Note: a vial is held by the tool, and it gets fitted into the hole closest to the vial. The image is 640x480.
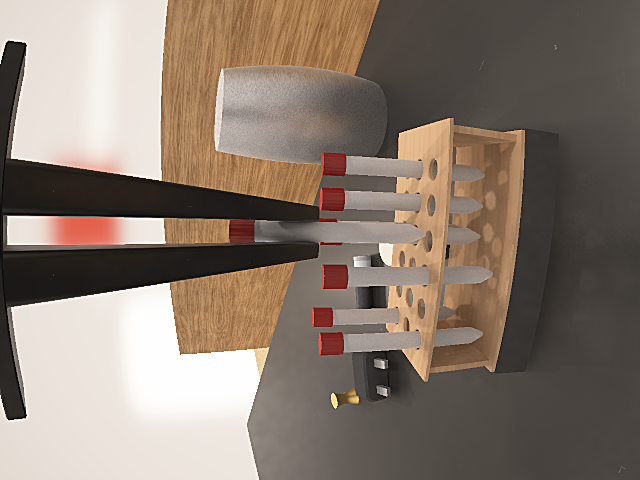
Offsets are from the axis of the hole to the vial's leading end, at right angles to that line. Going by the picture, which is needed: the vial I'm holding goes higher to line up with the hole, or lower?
lower
